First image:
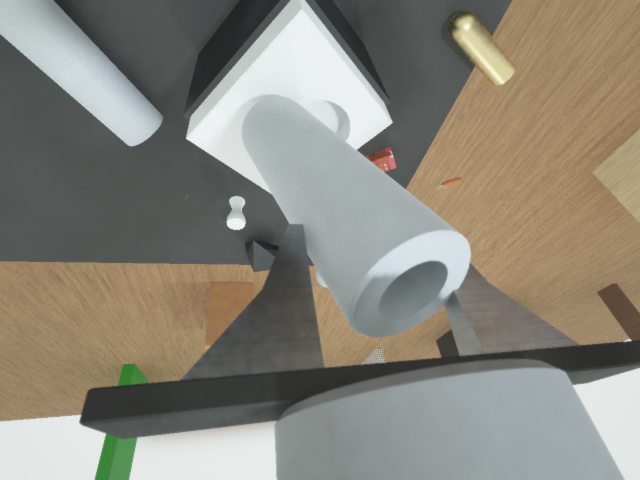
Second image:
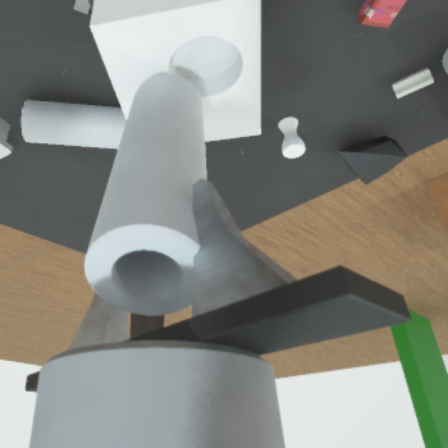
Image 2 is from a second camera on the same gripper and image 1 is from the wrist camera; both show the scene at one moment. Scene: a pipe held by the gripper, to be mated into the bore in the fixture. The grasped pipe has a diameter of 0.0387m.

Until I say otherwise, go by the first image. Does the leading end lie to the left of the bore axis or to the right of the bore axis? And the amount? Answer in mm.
Left, 23.6 mm
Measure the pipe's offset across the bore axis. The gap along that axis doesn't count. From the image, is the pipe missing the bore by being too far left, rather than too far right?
Yes
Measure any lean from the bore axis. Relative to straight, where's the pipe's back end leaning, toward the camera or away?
It's leaning toward the camera.
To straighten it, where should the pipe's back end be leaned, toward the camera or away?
It should be leaned away from the camera.
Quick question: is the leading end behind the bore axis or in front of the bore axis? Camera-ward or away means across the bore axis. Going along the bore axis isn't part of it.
In front
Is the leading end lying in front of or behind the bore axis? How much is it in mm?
In front, 10.4 mm
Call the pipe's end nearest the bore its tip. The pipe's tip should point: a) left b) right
b
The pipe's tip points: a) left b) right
a
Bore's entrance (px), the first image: [318, 131]
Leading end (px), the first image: [277, 133]
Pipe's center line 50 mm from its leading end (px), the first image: [311, 172]
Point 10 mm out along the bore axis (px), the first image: [320, 141]
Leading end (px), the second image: [167, 109]
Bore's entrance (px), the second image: [205, 68]
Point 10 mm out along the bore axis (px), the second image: [206, 81]
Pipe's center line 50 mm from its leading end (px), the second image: [161, 154]
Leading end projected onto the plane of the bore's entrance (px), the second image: [167, 92]
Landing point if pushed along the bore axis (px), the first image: [276, 120]
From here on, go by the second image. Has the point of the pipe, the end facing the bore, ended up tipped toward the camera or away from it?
Away from it
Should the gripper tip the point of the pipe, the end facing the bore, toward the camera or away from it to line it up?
Toward the camera
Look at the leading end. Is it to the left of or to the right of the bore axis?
Left
